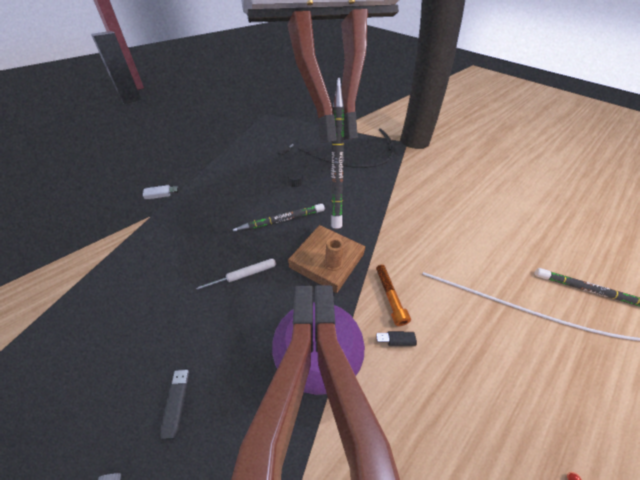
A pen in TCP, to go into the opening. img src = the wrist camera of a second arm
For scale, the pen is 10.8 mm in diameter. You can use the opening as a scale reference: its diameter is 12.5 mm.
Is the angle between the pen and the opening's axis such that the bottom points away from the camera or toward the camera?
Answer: toward
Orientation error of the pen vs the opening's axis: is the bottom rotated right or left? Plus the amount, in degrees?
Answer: right, 6 deg
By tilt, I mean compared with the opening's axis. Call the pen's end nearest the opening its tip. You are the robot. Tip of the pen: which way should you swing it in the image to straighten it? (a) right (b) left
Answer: b
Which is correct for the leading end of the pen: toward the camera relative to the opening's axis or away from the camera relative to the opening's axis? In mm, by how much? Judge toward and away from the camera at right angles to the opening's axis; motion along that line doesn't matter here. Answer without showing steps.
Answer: 0 mm
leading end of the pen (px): [336, 226]
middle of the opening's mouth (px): [335, 243]
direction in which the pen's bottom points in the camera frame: [0.02, 0.91, 0.42]
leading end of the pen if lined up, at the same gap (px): [337, 226]
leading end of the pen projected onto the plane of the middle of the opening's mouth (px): [334, 243]
